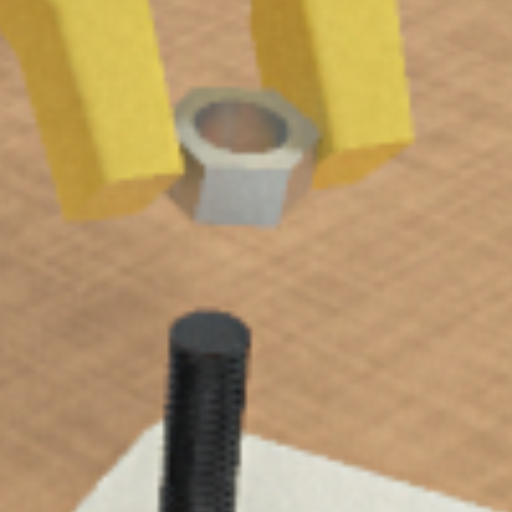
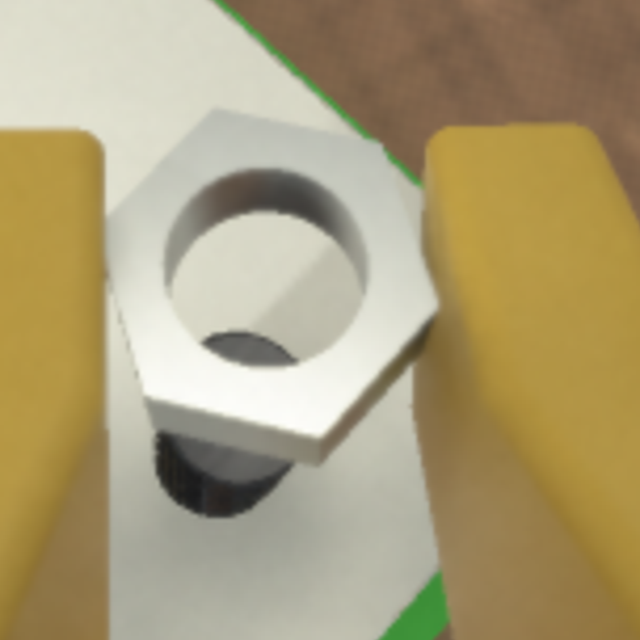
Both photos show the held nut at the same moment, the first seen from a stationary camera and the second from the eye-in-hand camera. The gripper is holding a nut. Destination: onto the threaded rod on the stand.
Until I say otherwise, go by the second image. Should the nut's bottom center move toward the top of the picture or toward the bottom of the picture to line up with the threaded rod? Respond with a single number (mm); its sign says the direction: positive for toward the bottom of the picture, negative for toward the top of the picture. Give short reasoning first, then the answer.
Bottom at (266, 307), threaded rod at (239, 408)
Gap along the axis ≈ 22.6 mm
Pushed straight on, it lands at (245, 353)
Its miss has a component of 54.2 px toward the top of the picture
Scale that way ≈ 16.0 px/mm
Offset = 54.2 / 16.0 = 3.4 mm
Answer: 3.4
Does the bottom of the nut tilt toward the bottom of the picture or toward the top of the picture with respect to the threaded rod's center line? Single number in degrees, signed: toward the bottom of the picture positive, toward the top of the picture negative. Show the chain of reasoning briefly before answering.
Bottom at (266, 307)
10 mm back along its center line: (265, 259)
If it were straight, that would be at (277, 281)
The difference has a component of 22.6 px toward the top of the picture
At about 19.33 px/mm, that's 22.6 / 19.33 = 1.2 mm
Its upper end leans asin(1.2 / 10) = 7° that way, so its bottom points toward the bottom of the picture
Answer: 7
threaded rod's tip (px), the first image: (210, 329)
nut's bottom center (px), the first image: (228, 186)
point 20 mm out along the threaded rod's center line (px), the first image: (221, 190)
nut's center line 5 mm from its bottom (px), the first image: (236, 151)
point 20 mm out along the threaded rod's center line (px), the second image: (256, 374)
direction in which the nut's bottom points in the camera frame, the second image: [0.08, 0.44, 0.90]
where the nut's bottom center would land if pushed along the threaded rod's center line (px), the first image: (216, 345)
